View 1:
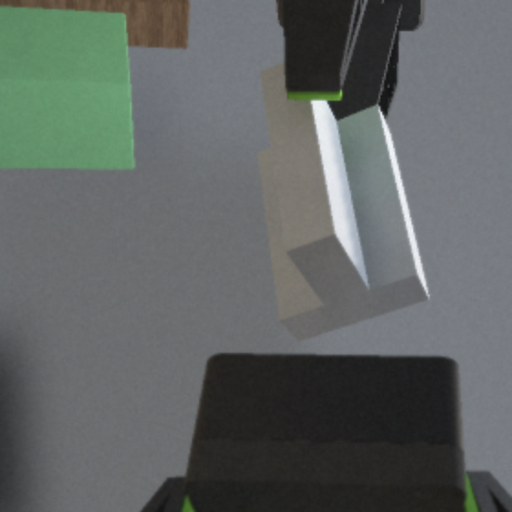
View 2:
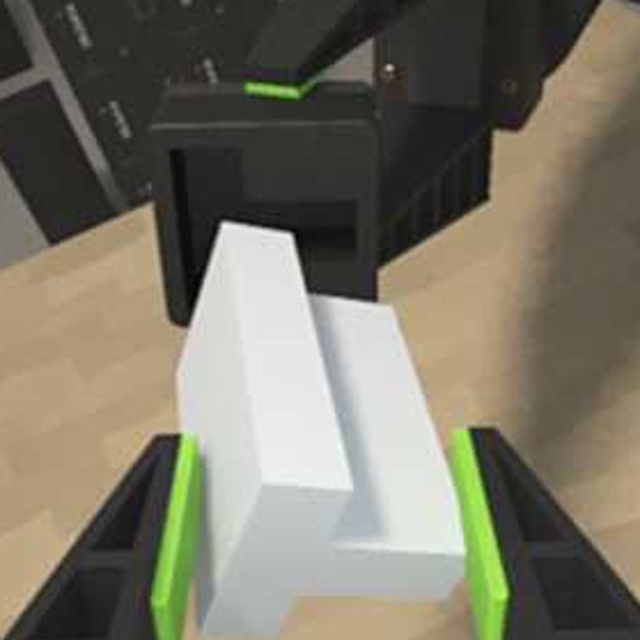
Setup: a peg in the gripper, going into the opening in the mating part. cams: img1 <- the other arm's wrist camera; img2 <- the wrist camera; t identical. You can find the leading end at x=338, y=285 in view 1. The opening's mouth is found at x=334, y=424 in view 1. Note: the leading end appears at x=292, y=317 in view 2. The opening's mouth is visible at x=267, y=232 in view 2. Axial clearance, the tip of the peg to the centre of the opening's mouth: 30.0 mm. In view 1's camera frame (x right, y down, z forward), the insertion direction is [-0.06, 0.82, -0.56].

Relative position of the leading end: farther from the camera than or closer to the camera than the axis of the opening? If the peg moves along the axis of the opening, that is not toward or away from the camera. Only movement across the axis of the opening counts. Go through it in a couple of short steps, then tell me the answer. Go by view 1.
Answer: View 1: leading end at x=338, y=285, opening at x=334, y=424
View 2: leading end at x=292, y=317, opening at x=267, y=232
Let g be the gap along the axis, d the offset away from view 1's camera, and s the offset to the right in view 1
s ≈ -0.9 mm
In view 1 it looks 28.0 mm out along the axis: 0.83 g - 0.56 d = 28.0
In view 2 it looks 5.6 mm across the axis (right is positive): -0.97 d - 0.22 s = 5.6
Solving: g = 30.0 mm, d = -5.6 mm
=> Closer
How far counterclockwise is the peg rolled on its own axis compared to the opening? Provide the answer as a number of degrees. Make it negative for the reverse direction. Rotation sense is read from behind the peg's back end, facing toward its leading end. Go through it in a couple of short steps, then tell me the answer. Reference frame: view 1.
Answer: Across its leading end, its midline runs from x=269, y=308 to x=411, y=260
Matched to the opening, that would run from x=262, y=295 to x=413, y=275
So it's rolled about 19° clockwise
=> -19
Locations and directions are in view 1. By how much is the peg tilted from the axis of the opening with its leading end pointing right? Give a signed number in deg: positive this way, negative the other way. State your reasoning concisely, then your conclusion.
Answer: Leading end at x=338, y=285
30 mm back along its center line: x=318, y=172
If it were straight, that would be at x=344, y=188
The difference has a component of 26.2 px left
At about 4.52 px/mm, that's 26.2 / 4.52 = 5.8 mm
Its back end leans asin(5.8 / 30) = 11° that way, so its leading end points right
=> 11
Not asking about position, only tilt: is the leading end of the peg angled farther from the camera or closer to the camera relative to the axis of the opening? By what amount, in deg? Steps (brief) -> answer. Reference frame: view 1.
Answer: Leading end at x=338, y=285
30 mm back along its center line: x=318, y=172
If it were straight, that would be at x=344, y=188
The difference has a component of 17.2 px closer to the camera
At about 3.76 px/mm, that's 17.2 / 3.76 = 4.6 mm
Its back end leans asin(4.6 / 30) = 9° that way, so its leading end points farther from the camera
=> Farther, 9 degrees
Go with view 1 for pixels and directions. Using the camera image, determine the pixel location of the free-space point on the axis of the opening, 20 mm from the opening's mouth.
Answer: x=339, y=341
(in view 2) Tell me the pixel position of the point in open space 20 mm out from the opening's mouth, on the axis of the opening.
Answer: x=260, y=284
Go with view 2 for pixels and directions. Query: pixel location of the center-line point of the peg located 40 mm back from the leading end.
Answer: x=337, y=521
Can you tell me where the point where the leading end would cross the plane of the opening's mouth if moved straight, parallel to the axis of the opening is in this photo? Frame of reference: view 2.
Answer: x=297, y=234
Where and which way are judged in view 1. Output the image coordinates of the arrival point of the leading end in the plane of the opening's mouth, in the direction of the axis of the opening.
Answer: x=331, y=407
